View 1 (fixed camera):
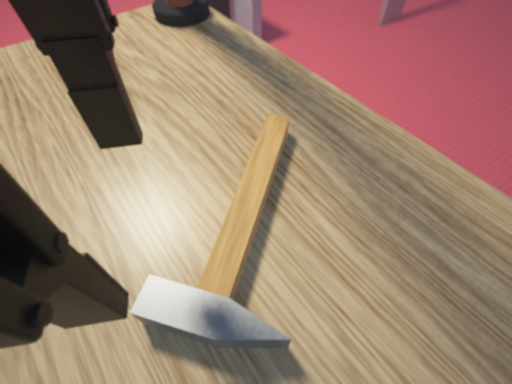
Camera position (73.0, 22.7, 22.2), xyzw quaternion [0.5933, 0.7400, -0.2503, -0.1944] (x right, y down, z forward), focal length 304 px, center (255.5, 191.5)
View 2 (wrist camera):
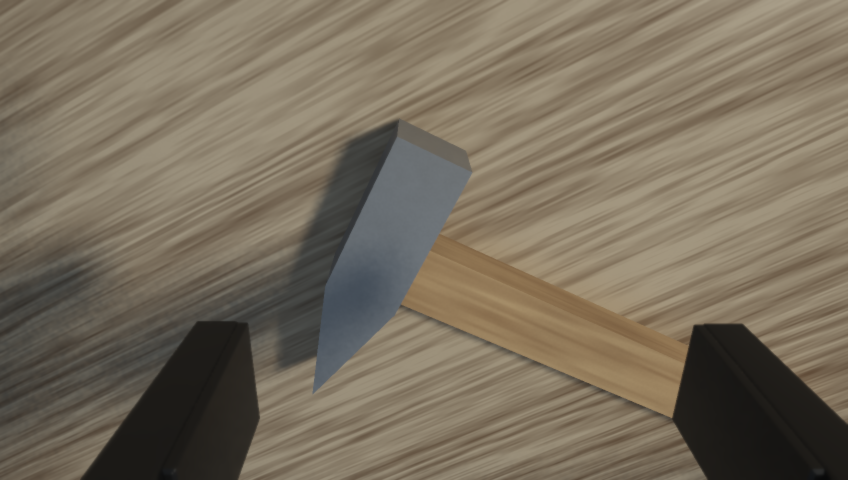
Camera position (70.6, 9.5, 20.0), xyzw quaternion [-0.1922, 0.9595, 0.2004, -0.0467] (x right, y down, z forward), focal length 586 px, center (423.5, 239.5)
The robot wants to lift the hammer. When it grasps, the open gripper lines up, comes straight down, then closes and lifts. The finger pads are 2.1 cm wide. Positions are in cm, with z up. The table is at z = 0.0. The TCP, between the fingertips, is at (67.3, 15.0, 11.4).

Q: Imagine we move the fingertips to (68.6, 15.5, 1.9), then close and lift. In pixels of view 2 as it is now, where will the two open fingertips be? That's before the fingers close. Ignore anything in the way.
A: (285, 194) and (518, 195)

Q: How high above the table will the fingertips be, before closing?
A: 1.9 cm

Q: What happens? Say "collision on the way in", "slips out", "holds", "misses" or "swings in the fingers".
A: holds

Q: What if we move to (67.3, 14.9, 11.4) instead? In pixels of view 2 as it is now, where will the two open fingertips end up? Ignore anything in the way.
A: (255, 369) and (682, 370)

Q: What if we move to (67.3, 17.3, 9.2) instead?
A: (249, 393) and (584, 393)

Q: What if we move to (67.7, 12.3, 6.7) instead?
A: (320, 154) and (645, 157)
